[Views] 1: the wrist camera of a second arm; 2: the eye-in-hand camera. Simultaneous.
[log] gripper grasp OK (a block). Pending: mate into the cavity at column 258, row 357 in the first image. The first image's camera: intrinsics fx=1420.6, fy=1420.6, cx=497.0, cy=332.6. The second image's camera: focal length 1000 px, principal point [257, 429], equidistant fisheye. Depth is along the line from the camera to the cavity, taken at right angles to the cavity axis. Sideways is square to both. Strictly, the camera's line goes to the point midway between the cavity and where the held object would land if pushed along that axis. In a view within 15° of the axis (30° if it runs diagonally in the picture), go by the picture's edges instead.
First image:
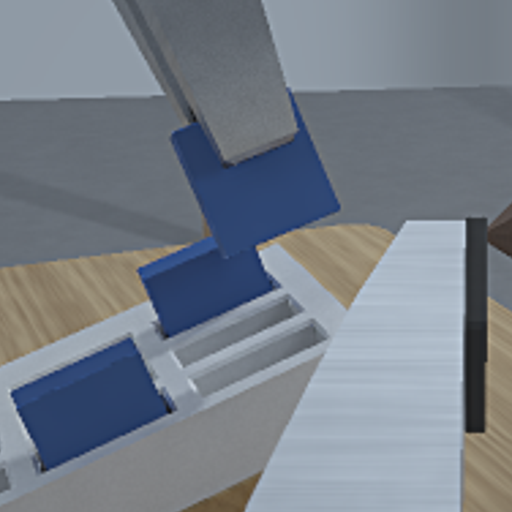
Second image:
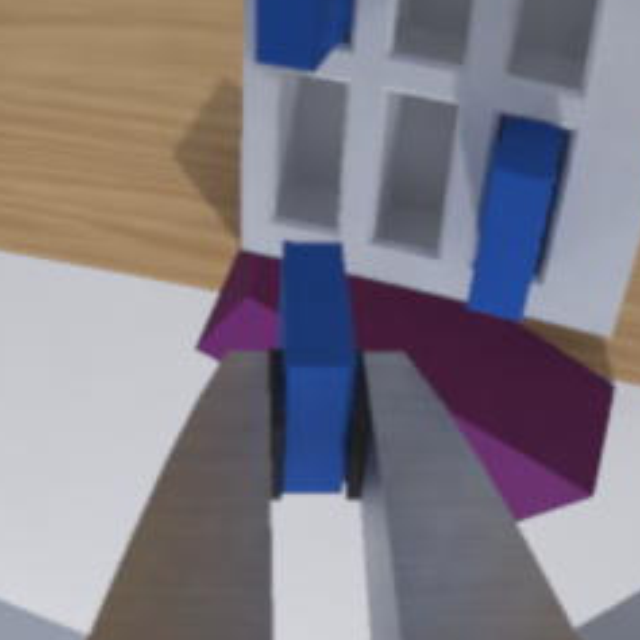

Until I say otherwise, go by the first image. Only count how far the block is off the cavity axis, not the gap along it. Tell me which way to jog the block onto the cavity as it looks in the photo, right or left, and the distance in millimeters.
Left, 14.5 millimeters
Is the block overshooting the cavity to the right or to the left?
right
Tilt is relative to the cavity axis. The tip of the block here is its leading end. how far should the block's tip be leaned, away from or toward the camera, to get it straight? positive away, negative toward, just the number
+20°
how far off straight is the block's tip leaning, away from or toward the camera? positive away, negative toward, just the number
-20°
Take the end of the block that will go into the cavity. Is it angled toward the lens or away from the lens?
Toward the lens
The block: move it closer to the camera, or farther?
Closer
